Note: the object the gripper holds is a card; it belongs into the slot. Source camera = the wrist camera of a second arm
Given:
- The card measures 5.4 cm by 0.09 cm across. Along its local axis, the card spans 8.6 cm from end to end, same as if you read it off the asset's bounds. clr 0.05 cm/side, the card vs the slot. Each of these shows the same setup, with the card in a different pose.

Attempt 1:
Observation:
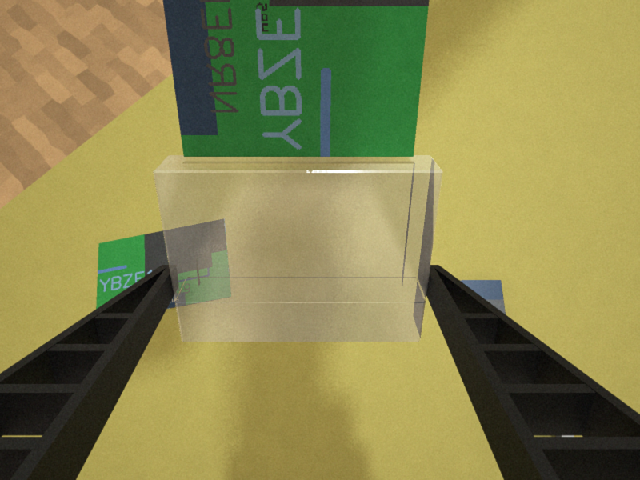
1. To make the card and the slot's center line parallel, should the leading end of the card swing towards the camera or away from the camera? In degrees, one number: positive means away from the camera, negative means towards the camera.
0.0
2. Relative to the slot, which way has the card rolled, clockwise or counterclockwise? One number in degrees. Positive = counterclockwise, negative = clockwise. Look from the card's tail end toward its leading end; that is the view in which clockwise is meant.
0.0
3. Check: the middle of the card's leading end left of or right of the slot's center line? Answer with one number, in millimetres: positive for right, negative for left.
0
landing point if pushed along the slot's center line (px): [298, 162]

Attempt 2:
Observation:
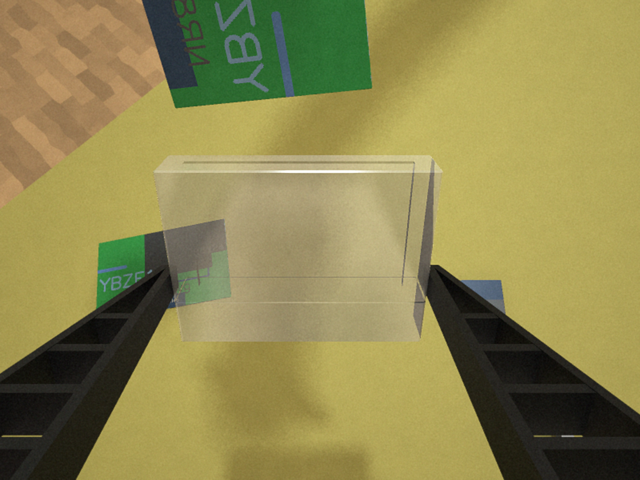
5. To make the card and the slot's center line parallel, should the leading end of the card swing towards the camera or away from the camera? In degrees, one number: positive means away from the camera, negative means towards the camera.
-3.5
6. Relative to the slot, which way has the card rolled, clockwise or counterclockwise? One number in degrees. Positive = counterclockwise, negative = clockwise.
-13.3
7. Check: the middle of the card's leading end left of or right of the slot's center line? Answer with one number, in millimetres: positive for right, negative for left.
-7
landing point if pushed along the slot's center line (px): [270, 143]

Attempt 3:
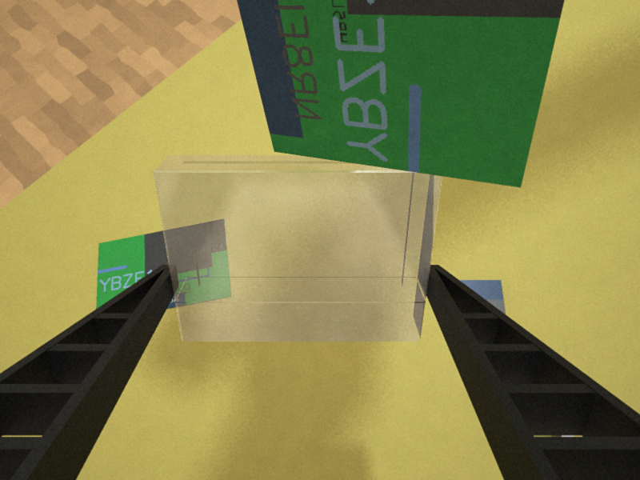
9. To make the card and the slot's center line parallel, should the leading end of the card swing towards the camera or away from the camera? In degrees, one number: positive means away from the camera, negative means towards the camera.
-19.3
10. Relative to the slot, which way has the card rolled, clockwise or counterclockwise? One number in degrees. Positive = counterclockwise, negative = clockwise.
-25.0
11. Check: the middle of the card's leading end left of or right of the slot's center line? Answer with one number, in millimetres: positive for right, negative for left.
+20
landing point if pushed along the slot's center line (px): [384, 177]

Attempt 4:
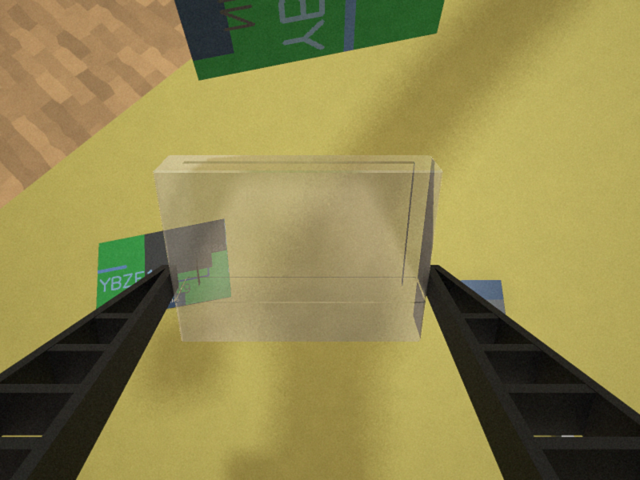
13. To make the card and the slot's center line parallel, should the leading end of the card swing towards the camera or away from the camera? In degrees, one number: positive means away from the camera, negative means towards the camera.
-33.2
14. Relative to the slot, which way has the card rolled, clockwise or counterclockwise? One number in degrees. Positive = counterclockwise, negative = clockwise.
+14.5
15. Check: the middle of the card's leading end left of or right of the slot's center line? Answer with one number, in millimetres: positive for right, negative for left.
+5
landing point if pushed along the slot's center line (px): [320, 159]

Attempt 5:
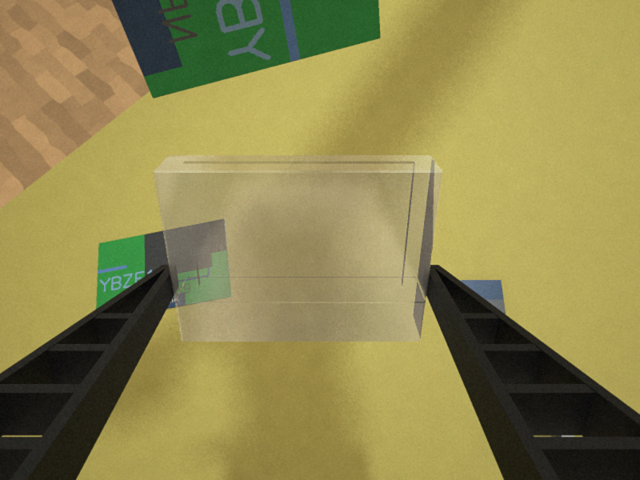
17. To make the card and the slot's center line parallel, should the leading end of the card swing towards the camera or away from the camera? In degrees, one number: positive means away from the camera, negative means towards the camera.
-15.7
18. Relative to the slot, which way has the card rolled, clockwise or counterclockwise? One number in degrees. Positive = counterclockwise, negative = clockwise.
+14.4
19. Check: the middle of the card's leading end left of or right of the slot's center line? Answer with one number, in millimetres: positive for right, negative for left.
-6
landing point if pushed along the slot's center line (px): [273, 154]

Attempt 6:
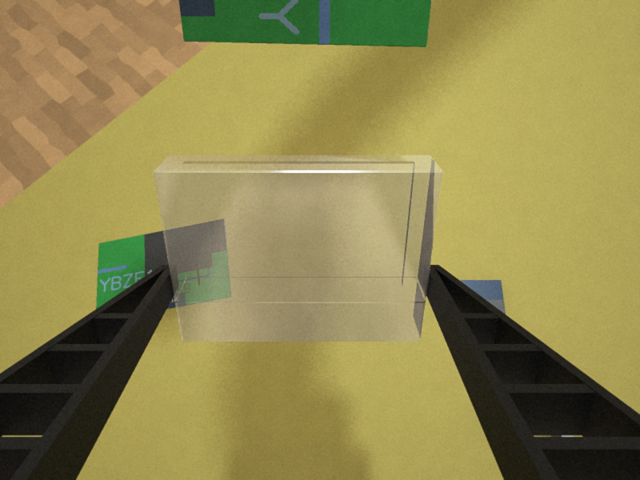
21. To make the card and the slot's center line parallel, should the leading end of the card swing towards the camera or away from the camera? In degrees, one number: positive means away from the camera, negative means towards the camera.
0.0
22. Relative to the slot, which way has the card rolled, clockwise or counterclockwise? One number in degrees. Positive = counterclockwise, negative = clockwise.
-17.2
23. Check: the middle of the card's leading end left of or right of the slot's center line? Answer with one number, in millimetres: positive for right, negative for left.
0
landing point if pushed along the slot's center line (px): [298, 162]

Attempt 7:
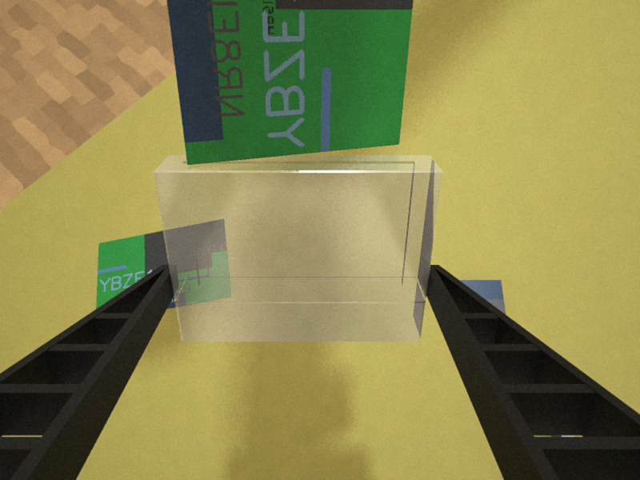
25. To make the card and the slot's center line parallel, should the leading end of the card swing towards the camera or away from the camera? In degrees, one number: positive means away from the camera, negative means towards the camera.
-0.9
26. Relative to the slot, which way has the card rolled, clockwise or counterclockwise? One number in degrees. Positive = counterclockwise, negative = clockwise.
+19.5
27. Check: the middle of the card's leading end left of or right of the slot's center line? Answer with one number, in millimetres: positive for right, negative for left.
0
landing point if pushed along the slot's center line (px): [300, 157]
